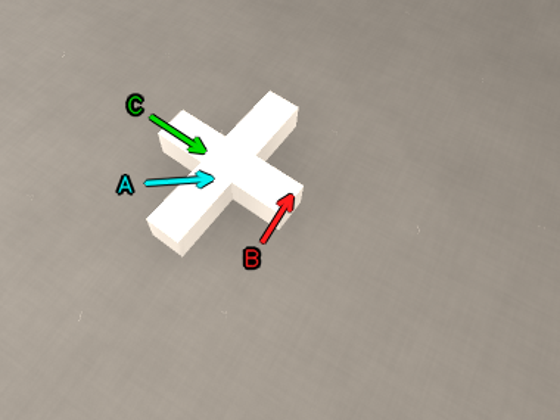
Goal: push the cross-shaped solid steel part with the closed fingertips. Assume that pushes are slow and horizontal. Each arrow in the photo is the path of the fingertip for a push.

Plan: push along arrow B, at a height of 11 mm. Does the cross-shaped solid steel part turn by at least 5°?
Yes

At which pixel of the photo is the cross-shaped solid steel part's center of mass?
[229, 167]

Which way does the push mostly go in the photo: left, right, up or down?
up

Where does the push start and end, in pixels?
From [262, 241] to [290, 196]
